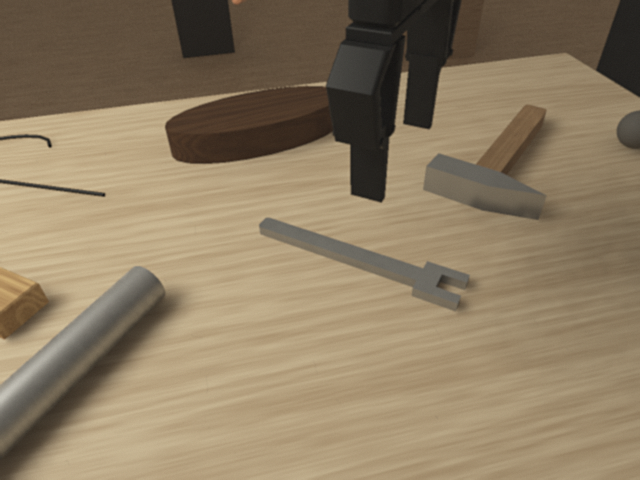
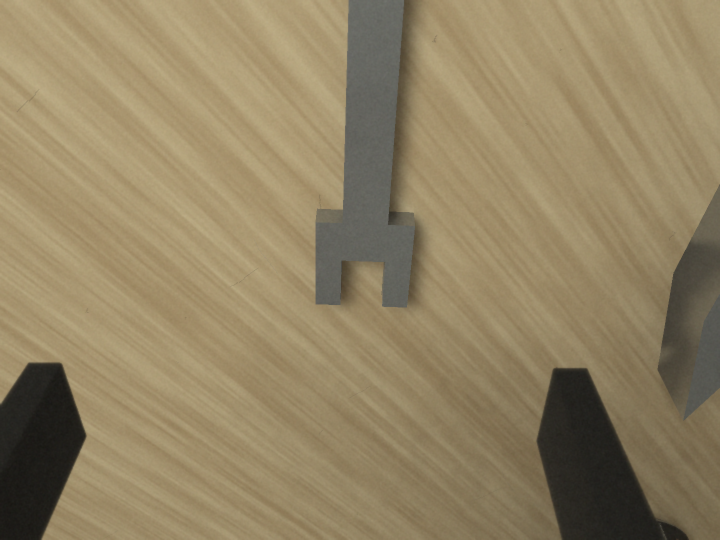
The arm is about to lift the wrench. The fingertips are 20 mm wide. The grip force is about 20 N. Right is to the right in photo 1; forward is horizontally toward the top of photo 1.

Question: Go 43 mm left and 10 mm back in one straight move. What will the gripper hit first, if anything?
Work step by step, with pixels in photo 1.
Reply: Path of the gripper's tip: (394, 157) to (328, 167)
Height above the table: 114 mm to 114 mm
Nothing is in the way.
Answer: Nothing
